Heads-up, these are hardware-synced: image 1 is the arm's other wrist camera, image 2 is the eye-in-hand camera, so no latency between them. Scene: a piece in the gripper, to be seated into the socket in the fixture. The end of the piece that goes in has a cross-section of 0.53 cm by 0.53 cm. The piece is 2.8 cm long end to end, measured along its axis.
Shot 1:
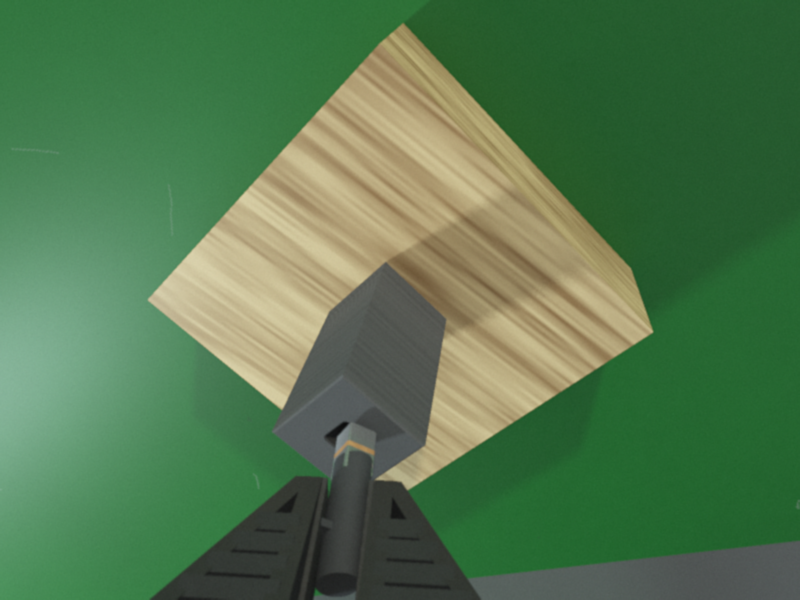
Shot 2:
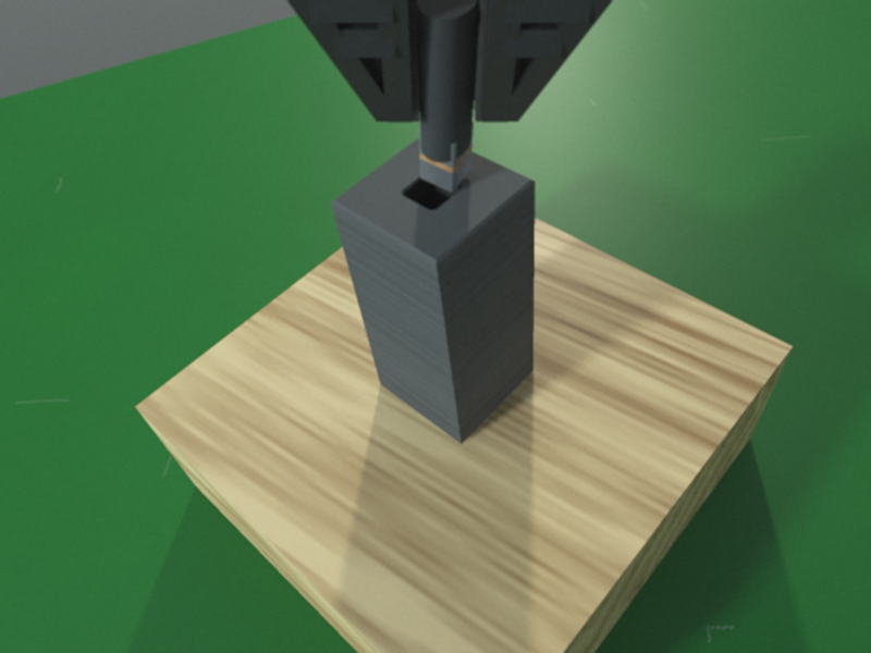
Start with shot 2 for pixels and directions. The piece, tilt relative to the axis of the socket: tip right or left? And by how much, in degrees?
5 degrees left
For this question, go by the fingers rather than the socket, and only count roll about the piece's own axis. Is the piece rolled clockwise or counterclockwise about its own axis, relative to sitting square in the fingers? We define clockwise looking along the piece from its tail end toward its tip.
clockwise
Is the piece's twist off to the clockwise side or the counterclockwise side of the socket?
counterclockwise
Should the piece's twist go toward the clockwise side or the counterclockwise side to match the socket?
clockwise
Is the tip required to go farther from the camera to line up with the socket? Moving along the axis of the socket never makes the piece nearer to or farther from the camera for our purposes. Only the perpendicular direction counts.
no
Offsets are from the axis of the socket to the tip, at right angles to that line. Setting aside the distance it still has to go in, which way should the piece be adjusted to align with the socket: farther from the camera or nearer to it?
Nearer
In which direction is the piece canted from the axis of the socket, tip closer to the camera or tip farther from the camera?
farther
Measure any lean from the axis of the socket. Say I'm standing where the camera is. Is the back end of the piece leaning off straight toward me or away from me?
Toward
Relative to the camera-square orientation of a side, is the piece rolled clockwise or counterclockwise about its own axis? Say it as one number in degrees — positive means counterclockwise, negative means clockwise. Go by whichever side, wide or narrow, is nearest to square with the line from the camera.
-30
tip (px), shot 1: [356, 434]
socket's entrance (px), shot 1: [346, 439]
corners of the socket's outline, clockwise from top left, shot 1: [323, 437], [345, 421], [370, 441], [348, 457]
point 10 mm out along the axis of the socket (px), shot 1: [334, 479]
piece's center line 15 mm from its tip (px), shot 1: [347, 508]
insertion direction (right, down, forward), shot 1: [0.15, -0.49, 0.86]
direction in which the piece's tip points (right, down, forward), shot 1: [0.05, -0.64, 0.77]
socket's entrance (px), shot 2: [431, 189]
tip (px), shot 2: [445, 173]
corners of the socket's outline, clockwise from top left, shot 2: [400, 192], [430, 170], [462, 186], [432, 210]
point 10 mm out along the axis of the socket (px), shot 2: [423, 128]
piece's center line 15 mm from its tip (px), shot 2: [447, 89]
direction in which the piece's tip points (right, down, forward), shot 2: [0.00, 0.49, 0.87]
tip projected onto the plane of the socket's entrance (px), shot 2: [446, 178]
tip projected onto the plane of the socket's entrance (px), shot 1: [357, 431]
